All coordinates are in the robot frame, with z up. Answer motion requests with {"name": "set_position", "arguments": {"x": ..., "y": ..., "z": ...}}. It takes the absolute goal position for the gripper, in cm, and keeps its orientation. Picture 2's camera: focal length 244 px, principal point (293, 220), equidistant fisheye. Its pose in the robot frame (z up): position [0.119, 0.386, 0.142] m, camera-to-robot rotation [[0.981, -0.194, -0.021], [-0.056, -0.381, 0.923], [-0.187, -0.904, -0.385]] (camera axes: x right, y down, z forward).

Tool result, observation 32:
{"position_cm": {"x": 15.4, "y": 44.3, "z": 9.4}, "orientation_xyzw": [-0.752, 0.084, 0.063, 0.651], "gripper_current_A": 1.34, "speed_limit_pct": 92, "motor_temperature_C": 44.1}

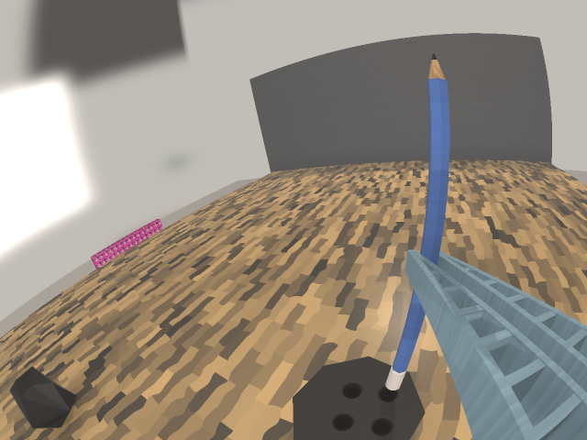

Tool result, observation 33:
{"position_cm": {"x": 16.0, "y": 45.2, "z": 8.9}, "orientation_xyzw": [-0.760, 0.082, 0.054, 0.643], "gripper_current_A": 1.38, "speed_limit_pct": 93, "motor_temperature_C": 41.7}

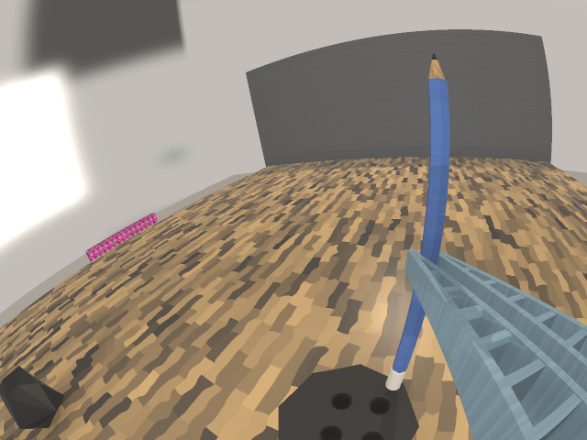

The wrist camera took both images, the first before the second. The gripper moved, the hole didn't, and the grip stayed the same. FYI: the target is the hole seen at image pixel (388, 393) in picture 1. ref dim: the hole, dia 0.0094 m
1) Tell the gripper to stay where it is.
{"name": "set_position", "arguments": {"x": 16.0, "y": 45.2, "z": 8.9}}
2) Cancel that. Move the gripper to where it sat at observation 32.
{"name": "set_position", "arguments": {"x": 15.4, "y": 44.3, "z": 9.4}}
